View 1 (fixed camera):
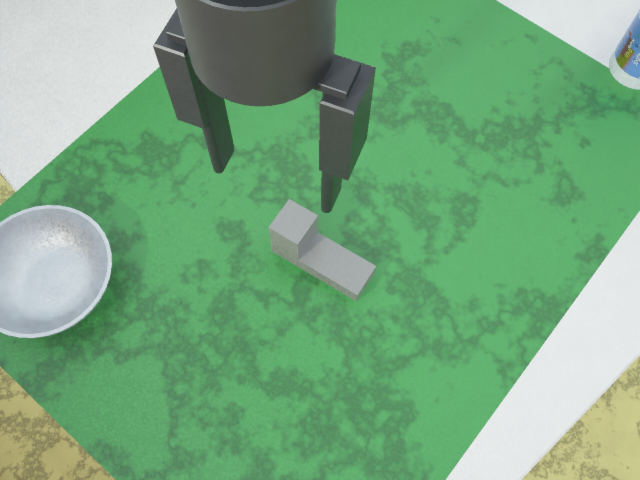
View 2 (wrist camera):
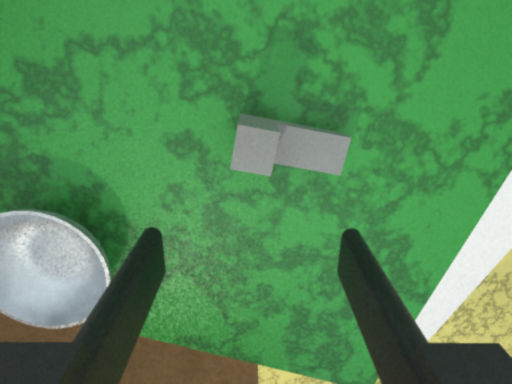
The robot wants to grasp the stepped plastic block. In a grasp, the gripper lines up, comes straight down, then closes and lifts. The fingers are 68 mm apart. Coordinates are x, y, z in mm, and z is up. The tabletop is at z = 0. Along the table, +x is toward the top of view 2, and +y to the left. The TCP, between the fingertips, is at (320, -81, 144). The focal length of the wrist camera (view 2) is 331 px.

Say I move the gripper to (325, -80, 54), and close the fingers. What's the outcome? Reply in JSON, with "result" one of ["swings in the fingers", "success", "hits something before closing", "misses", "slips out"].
{"result": "misses"}
